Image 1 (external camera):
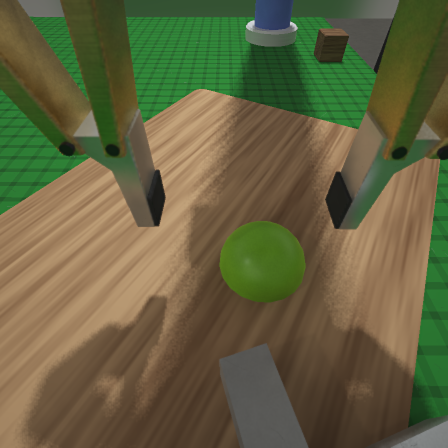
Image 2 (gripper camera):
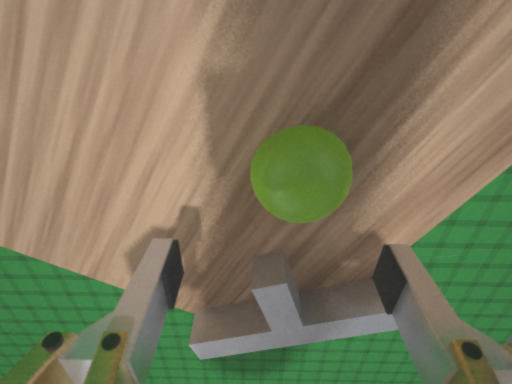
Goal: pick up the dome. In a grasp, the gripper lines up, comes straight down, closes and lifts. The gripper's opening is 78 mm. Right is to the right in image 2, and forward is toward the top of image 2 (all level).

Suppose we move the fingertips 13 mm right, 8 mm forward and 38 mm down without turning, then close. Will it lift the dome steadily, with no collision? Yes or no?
No

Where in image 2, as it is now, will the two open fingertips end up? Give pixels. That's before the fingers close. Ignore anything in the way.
(223, 187) and (382, 191)

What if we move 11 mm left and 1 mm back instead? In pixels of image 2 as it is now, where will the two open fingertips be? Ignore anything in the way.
(155, 258) and (350, 262)

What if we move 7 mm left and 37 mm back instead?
(177, 312) and (343, 316)

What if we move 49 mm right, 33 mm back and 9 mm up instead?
(299, 325) and (479, 330)

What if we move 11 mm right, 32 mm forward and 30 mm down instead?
(212, 150) and (396, 154)

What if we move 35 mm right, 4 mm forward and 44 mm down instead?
(268, 188) and (418, 191)
